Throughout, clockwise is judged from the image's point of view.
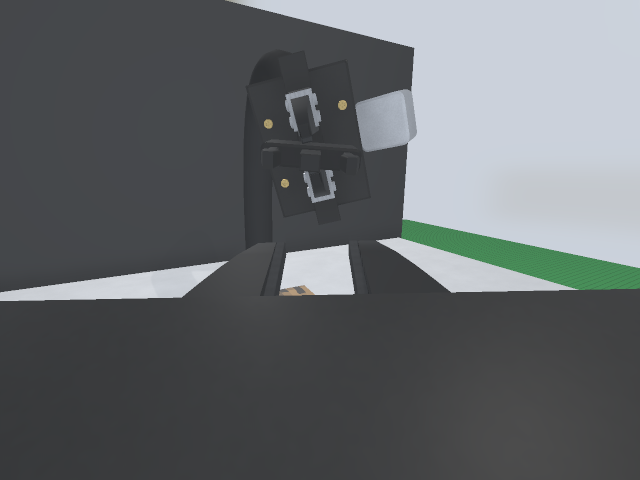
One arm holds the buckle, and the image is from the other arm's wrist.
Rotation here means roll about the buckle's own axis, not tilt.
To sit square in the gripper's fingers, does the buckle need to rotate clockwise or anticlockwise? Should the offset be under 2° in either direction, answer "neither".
anticlockwise
